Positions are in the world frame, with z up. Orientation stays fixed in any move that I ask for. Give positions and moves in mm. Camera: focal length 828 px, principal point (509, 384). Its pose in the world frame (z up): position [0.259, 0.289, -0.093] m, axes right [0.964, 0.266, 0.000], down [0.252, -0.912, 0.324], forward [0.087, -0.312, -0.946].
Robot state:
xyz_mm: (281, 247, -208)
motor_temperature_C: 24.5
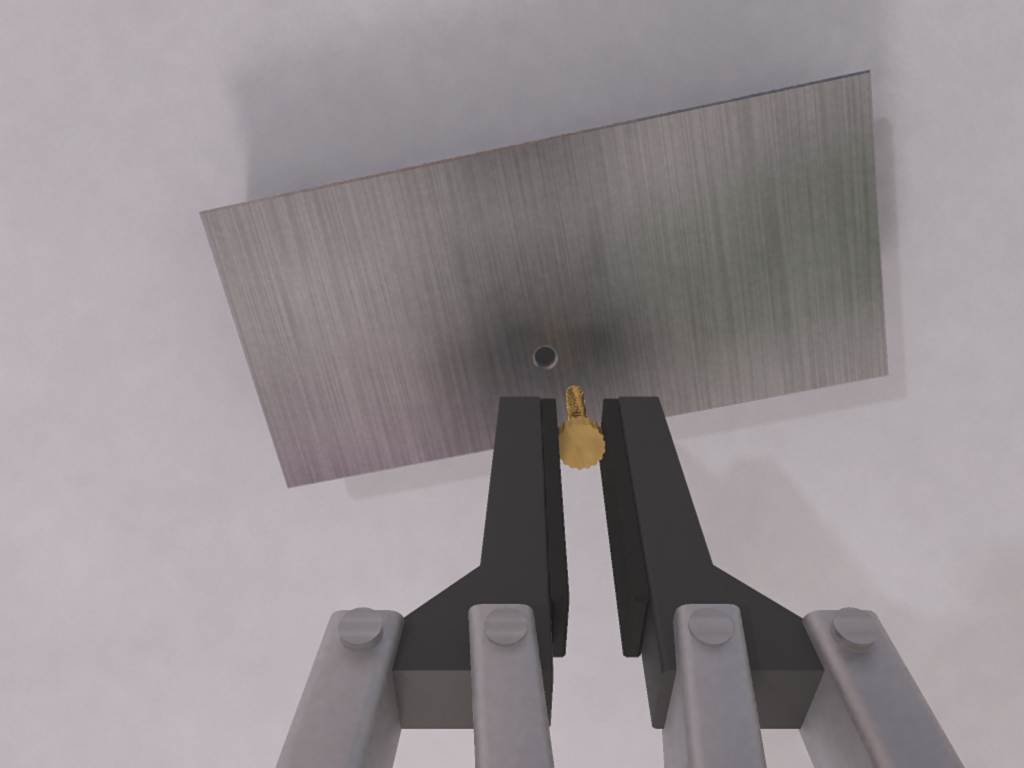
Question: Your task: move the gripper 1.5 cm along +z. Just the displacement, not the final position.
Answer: (0, 0, 15)
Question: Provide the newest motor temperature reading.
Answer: 24.5 C
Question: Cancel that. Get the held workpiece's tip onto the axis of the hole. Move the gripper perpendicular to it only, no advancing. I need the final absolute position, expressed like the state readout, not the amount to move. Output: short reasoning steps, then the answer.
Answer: Now at (281, 247, -208)
Move by (-5, 2, 0)
x: 281 - 5 = 276
y: 247 + 2 = 249
z: -208 + 0 = -208
Answer: (276, 249, -208)
